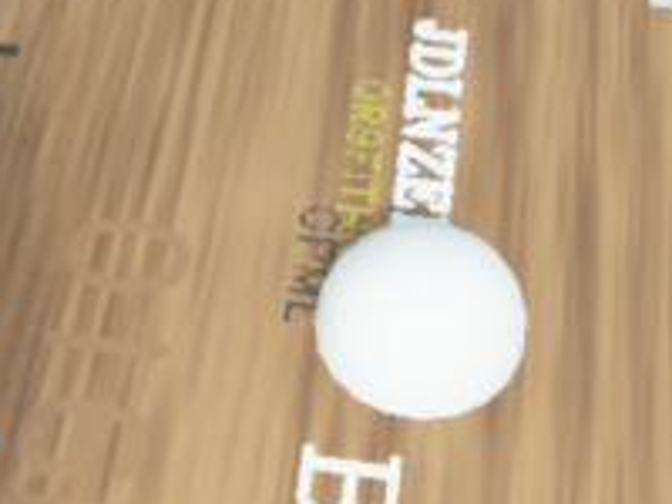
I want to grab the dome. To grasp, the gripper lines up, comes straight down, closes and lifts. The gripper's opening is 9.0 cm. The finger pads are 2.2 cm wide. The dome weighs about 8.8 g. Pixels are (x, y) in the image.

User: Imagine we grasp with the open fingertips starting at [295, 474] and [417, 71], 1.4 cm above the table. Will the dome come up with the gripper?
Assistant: No
